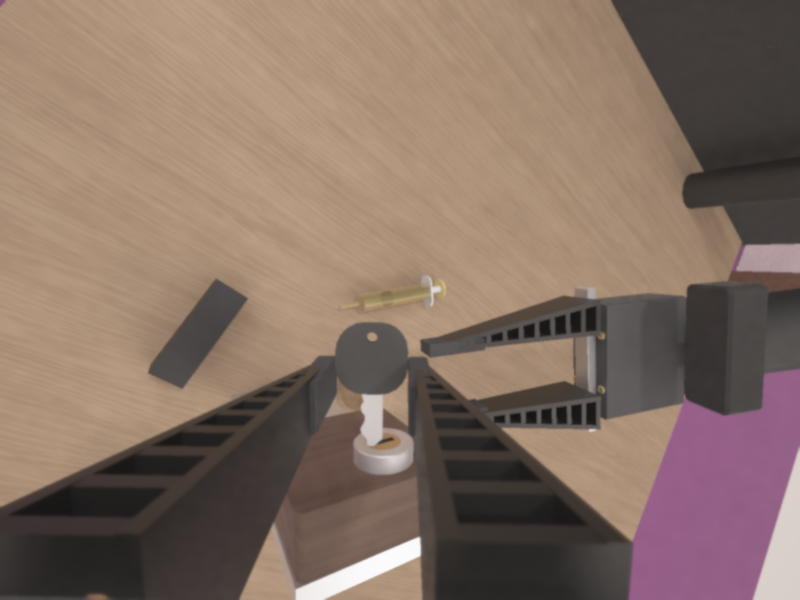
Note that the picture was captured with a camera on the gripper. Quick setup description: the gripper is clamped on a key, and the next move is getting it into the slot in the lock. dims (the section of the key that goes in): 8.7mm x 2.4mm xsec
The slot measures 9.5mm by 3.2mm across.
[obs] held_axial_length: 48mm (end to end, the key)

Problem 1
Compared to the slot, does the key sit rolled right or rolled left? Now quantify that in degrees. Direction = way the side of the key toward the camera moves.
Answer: left, 30 degrees
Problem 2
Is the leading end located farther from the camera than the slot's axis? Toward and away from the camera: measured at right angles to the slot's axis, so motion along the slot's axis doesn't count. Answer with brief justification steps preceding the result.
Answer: Leading end at (371,444), slot at (383,441)
Gap along the axis ≈ 3.0 mm
Pushed straight in, it lands at (370,451)
Its miss has a component of 10.1 px closer to the camera
Scale that way ≈ 1.23 px/mm
Offset = 10.1 / 1.23 = 8.2 mm
Answer: no
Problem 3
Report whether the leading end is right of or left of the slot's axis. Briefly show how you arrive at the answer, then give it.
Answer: Leading end at (371,444), slot at (383,441)
Gap along the axis ≈ 3.0 mm
Pushed straight in, it lands at (370,451)
Its miss has a component of 12.5 px left
Scale that way ≈ 2.48 px/mm
Offset = 12.5 / 2.48 = 5.0 mm
Answer: left
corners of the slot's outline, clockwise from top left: (371,442), (391,436), (395,440), (374,445)
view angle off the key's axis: 63 degrees
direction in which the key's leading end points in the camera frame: [-0.02, 0.99, 0.10]
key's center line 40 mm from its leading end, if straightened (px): (371,344)
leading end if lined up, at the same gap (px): (383,434)
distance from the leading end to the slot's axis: 9.6 mm
